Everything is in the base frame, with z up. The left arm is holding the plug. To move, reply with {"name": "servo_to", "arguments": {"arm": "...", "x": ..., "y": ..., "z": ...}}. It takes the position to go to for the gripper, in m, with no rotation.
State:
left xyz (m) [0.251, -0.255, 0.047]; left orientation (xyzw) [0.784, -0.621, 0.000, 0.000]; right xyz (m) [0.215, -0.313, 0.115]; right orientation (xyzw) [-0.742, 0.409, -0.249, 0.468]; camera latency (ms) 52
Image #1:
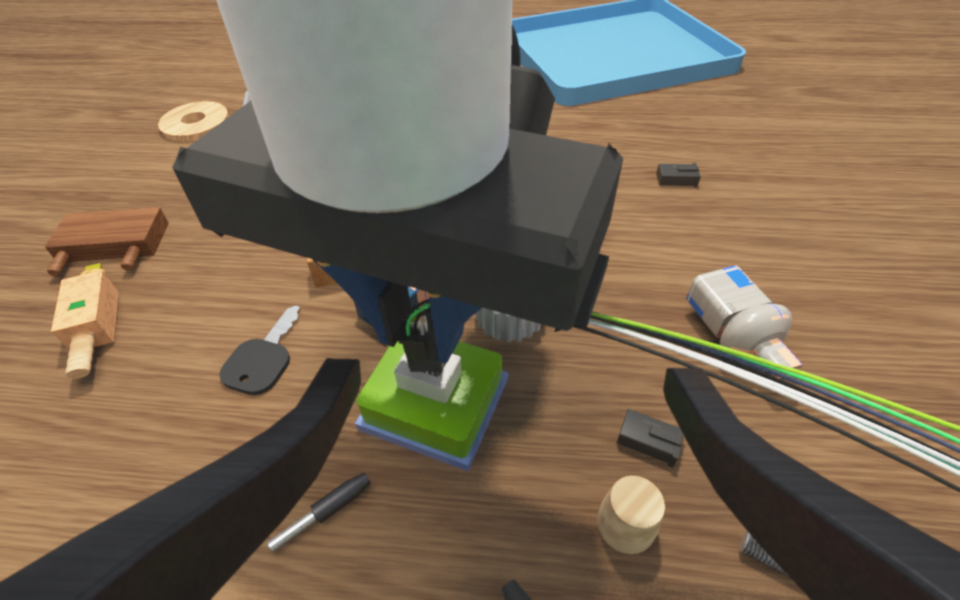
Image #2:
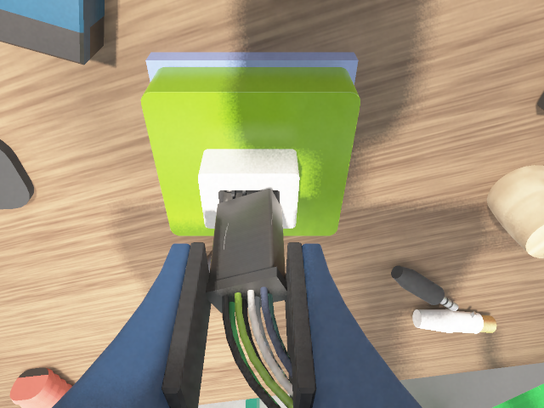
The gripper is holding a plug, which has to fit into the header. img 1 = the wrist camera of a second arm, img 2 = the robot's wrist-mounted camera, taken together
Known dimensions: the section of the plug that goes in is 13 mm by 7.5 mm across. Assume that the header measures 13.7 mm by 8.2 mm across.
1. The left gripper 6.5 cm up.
{"name": "servo_to", "arguments": {"arm": "left", "x": 0.251, "y": -0.255, "z": 0.112}}
